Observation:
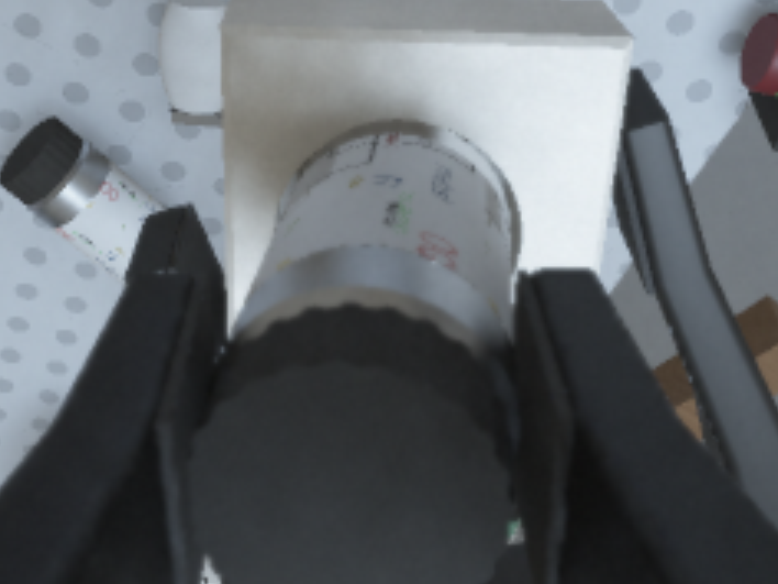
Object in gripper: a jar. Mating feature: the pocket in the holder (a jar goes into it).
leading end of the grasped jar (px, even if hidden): (399, 221)
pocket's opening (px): (398, 240)
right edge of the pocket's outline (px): (522, 229)
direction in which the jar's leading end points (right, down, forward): [0.10, -0.44, 0.89]
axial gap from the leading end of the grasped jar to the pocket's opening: 1.7 mm
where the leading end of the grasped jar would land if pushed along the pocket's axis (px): (398, 217)
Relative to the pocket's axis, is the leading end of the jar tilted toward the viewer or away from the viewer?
away
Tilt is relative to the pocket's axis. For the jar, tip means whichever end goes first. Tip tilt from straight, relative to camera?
2.3° away from the camera.
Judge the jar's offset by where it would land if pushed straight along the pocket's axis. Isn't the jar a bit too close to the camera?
Yes
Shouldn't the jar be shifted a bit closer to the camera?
No
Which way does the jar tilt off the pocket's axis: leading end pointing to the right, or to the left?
right
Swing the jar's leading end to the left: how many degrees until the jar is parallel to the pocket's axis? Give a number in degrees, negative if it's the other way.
5.8
